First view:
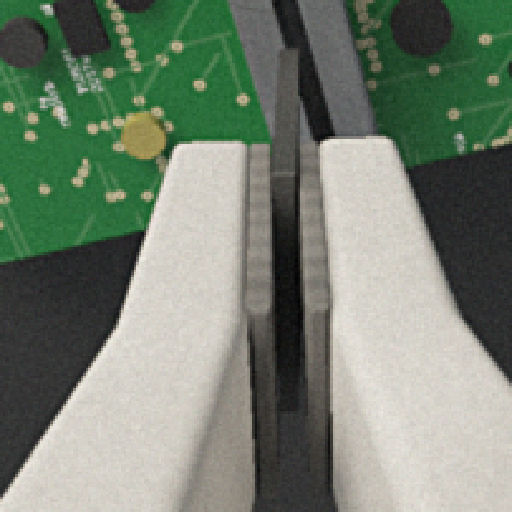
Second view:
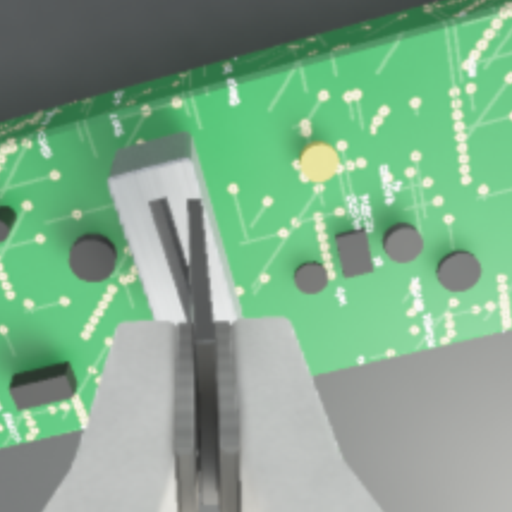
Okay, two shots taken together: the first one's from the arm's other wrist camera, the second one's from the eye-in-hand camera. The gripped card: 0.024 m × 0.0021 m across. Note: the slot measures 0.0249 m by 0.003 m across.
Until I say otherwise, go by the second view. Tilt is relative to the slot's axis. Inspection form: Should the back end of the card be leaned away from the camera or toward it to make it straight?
The back end should be leaned 6° toward the camera.
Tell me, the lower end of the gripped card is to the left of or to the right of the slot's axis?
Right
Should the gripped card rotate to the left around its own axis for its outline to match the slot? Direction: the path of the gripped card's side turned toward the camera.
Yes
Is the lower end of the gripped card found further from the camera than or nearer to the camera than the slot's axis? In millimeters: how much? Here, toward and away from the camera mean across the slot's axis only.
Nearer, 4 mm
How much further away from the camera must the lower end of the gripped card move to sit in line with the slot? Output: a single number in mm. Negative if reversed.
+4
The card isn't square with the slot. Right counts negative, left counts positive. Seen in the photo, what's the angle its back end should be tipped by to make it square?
2°
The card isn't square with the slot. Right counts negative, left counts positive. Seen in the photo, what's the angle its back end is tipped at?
-2°
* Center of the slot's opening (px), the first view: [310, 89]
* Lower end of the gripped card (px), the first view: [291, 147]
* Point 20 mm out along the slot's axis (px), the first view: [317, 176]
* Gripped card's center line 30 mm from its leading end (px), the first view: [287, 286]
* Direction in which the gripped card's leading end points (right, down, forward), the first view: [0.02, -0.35, 0.94]
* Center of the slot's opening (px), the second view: [180, 272]
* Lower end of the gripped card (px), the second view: [196, 273]
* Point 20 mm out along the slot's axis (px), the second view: [178, 340]
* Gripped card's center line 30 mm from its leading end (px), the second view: [207, 417]
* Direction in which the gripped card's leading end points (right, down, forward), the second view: [-0.05, -0.53, 0.84]
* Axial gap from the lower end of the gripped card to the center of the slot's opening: 8 mm
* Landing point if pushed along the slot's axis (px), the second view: [196, 250]
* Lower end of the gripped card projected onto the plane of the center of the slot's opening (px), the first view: [290, 116]
